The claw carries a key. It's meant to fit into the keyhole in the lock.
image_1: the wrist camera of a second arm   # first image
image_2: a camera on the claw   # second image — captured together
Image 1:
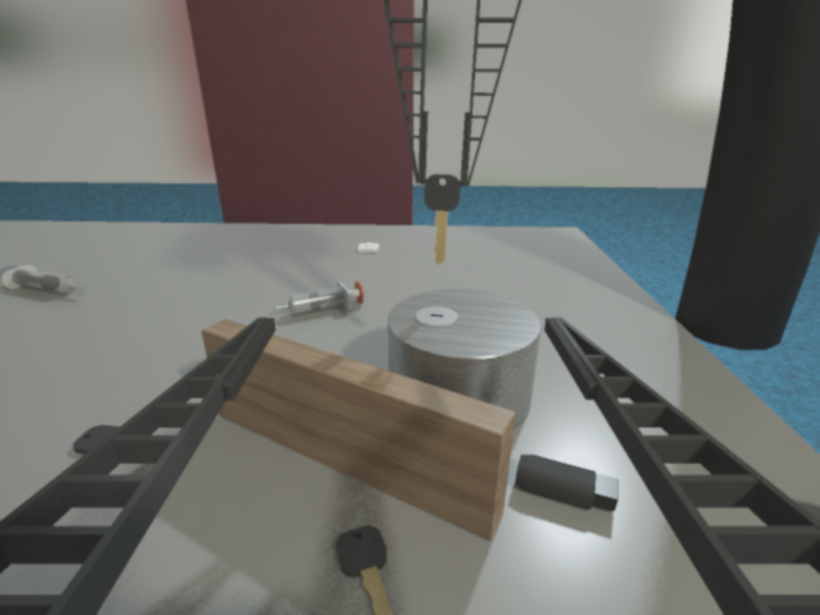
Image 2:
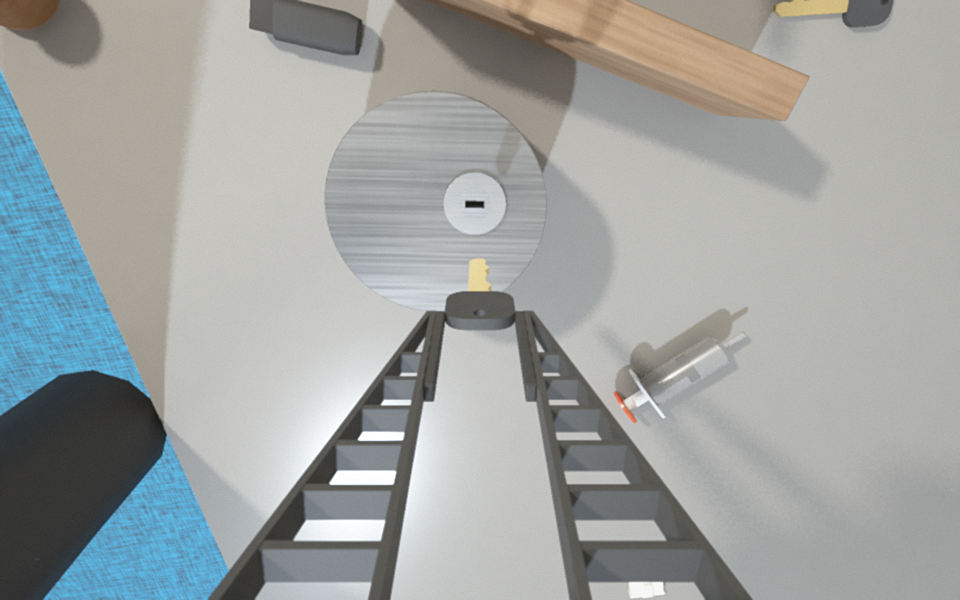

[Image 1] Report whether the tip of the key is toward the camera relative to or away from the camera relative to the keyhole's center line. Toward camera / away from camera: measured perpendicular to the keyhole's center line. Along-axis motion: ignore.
away
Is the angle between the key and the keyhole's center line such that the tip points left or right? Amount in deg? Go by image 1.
1 deg left
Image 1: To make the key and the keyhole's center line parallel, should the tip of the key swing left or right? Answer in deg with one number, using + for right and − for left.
1
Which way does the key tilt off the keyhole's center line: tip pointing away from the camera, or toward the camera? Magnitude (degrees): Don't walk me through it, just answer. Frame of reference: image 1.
1 deg toward
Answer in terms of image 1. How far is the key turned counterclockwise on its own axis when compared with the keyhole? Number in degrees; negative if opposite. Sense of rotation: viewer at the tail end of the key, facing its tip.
1
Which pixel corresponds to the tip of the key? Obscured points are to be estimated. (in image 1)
(438, 263)
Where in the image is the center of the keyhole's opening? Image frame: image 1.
(436, 315)
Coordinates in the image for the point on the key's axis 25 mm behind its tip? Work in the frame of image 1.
(440, 223)
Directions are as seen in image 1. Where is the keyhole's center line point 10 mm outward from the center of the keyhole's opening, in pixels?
(437, 300)
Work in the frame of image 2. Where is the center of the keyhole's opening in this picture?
(474, 204)
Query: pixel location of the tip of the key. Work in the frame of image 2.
(480, 261)
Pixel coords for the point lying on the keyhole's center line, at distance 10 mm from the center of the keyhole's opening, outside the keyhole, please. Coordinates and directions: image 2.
(474, 209)
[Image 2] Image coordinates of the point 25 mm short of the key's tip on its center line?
(480, 286)
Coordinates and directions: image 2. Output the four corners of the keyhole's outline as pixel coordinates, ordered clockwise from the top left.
(465, 200), (484, 200), (484, 208), (464, 207)
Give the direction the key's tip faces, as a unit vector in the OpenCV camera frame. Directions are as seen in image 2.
[0.00, -0.40, 0.92]
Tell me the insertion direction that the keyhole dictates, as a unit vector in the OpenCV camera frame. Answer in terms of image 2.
[-0.02, -0.37, 0.93]
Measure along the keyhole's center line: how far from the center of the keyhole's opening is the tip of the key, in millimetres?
27.6 mm
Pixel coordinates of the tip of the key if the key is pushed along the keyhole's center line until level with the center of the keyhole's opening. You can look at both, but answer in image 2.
(478, 241)
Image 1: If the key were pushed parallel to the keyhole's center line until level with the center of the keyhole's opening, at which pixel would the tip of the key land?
(437, 304)
